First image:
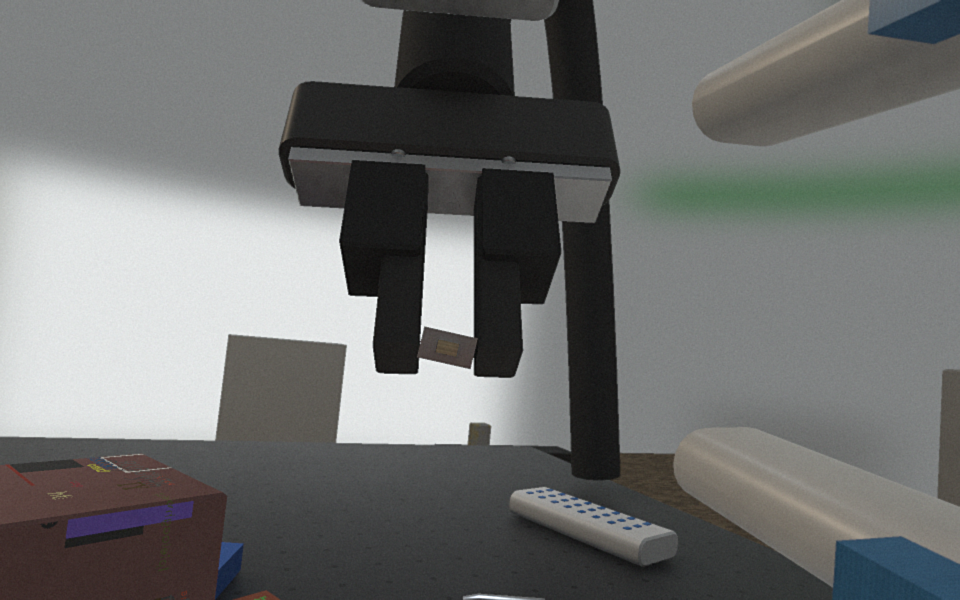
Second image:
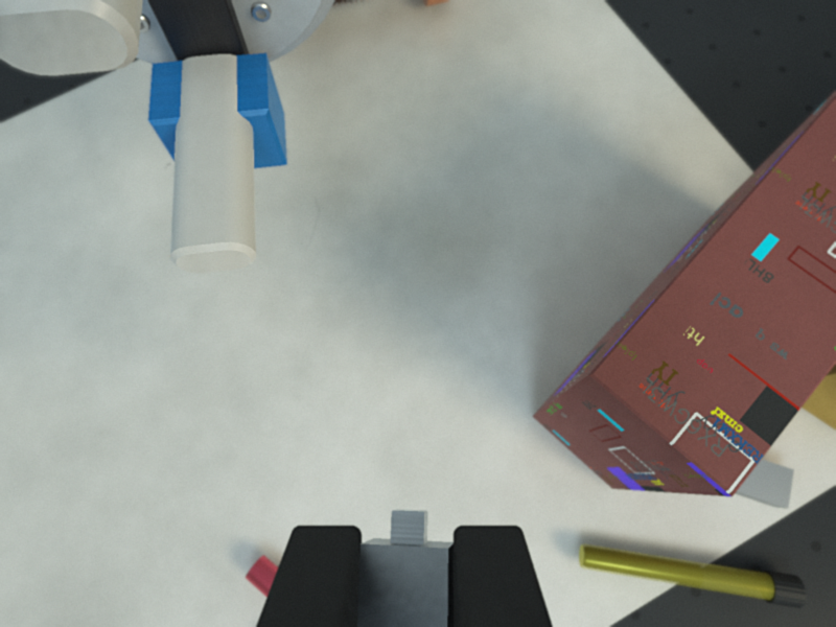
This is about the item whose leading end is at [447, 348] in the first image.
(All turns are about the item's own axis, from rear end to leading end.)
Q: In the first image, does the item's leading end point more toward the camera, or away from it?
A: Toward
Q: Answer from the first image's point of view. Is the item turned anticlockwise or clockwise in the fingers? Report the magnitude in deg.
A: Clockwise, 10.4°
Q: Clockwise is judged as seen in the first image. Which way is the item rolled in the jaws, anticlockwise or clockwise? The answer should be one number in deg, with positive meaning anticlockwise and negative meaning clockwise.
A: -10.4
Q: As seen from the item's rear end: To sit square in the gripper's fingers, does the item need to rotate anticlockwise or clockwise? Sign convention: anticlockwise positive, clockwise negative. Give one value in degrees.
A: -10.4
